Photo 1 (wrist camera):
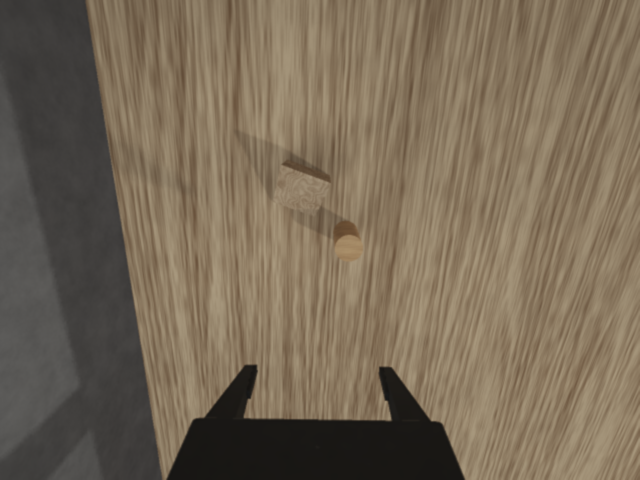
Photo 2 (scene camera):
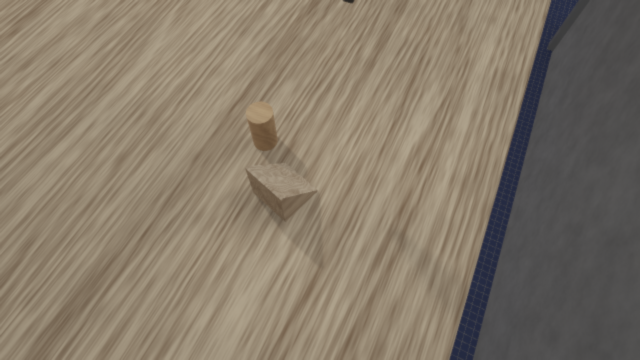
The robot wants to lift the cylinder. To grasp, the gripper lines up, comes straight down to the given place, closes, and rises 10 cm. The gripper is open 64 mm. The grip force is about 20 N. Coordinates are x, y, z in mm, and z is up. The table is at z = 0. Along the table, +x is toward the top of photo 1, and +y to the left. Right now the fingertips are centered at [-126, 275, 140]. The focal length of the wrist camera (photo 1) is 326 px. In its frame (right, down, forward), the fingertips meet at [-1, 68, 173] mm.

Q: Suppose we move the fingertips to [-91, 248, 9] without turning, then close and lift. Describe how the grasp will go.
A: It's held firmly, and lifts cleanly.

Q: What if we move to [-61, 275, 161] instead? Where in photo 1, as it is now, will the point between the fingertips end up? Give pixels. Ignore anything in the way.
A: [317, 274]

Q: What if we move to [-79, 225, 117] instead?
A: [410, 271]
